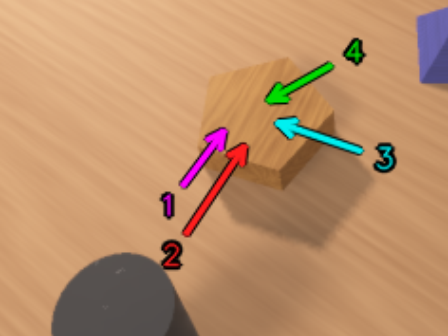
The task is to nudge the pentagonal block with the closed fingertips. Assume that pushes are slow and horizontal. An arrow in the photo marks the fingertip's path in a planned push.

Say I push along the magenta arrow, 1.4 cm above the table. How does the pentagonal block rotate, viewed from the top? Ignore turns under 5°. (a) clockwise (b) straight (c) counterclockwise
a
